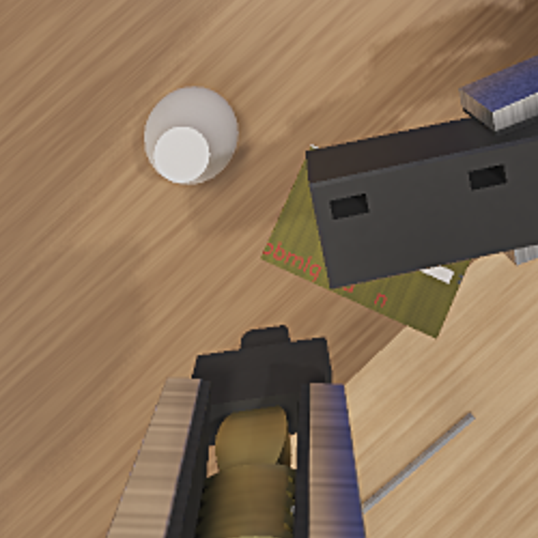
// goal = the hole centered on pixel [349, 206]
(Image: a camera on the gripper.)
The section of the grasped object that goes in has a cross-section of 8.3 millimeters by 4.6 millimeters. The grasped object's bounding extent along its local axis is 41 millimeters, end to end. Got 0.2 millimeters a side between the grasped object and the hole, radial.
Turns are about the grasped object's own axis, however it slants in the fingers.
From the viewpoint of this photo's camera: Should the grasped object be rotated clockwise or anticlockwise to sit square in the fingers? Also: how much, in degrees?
12° clockwise
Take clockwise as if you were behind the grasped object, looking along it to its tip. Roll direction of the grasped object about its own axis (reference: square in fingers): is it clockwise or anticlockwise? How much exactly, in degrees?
12° anticlockwise
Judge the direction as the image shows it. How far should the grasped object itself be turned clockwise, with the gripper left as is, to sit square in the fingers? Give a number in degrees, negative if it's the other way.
12
